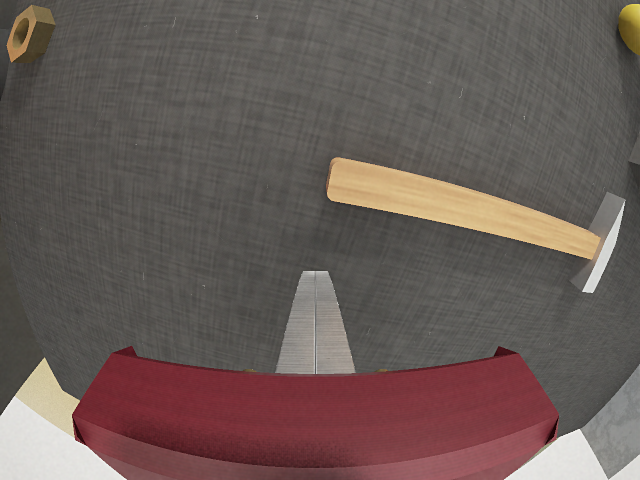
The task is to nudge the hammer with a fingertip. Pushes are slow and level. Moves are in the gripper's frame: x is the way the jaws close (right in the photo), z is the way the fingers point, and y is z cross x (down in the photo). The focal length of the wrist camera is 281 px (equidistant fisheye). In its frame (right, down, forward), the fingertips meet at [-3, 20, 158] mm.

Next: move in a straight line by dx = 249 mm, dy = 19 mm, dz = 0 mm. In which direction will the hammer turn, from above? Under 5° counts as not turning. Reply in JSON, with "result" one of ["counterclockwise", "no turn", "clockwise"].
{"result": "counterclockwise"}

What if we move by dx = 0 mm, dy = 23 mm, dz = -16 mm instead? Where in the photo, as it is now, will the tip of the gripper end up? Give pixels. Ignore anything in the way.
[315, 324]

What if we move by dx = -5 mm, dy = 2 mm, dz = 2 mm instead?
[305, 276]

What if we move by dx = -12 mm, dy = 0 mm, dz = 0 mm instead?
[294, 275]

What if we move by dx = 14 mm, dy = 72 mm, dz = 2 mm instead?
[334, 359]

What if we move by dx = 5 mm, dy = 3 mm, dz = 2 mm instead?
[323, 277]

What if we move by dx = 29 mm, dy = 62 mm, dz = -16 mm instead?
[359, 368]
